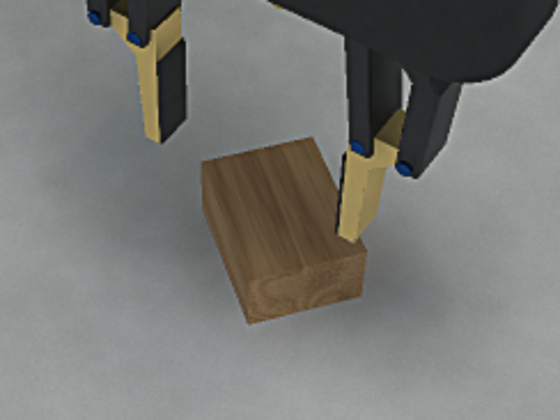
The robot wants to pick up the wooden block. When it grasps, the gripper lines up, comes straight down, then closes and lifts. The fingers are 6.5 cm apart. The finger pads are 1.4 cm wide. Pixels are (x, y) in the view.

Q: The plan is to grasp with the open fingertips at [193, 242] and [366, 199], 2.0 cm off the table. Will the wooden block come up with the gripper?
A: Yes
